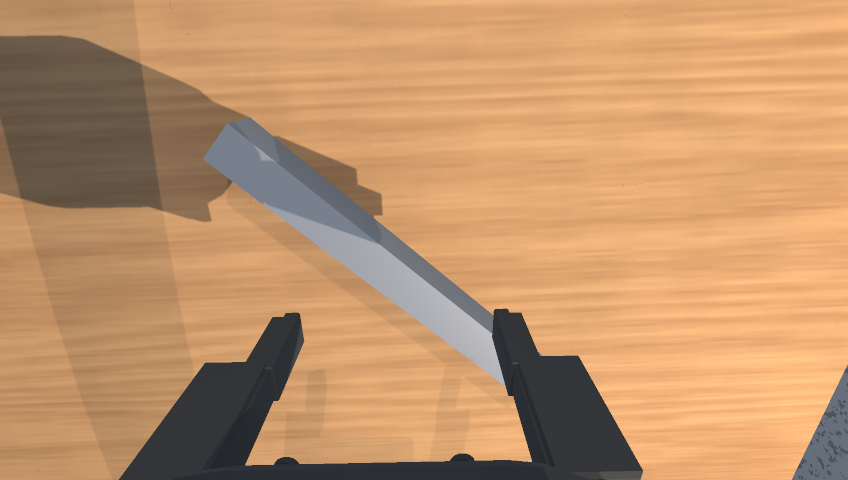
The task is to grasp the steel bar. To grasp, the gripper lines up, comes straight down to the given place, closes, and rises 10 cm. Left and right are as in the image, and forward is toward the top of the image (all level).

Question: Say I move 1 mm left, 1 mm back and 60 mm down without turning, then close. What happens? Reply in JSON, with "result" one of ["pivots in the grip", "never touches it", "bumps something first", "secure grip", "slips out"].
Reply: {"result": "pivots in the grip"}

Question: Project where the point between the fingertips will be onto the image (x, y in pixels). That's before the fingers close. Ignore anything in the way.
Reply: [401, 260]

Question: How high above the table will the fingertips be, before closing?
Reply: 13 mm
